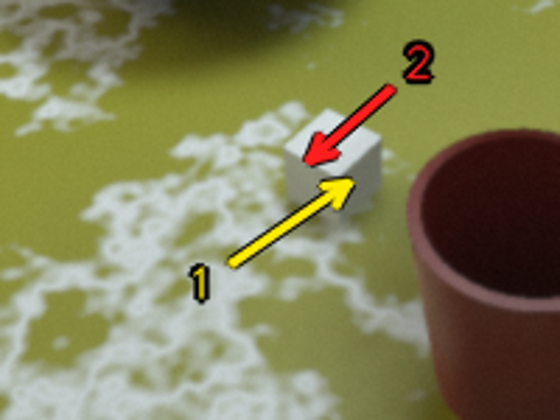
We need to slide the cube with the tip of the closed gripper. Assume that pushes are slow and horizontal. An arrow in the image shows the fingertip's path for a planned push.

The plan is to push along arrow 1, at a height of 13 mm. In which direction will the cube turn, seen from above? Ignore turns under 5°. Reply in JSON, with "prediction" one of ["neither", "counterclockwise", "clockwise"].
{"prediction": "counterclockwise"}
